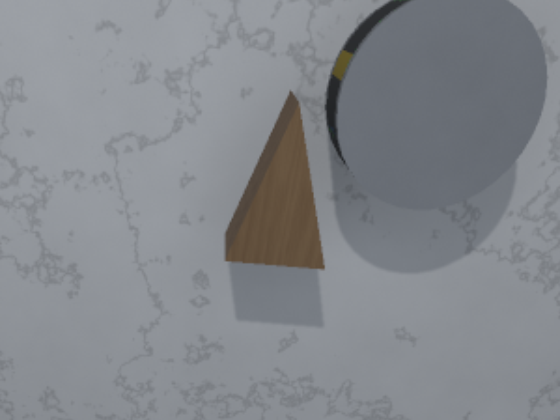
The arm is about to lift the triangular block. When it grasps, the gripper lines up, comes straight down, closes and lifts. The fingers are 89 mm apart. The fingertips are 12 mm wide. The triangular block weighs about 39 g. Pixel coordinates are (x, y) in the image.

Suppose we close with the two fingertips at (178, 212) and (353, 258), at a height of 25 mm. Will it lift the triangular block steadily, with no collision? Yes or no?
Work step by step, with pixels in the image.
Way in: clear.
The fingers overlap it by 13 mm from their tips.
Width at the pads: 46 mm
Once gripped, the pads press on it about 5° from head-on.
Weight: about 39 g
Center of mass: (279, 203), 17 mm horizontally from the middle of where it's gripped
The pads can hold that.
Answer: Yes
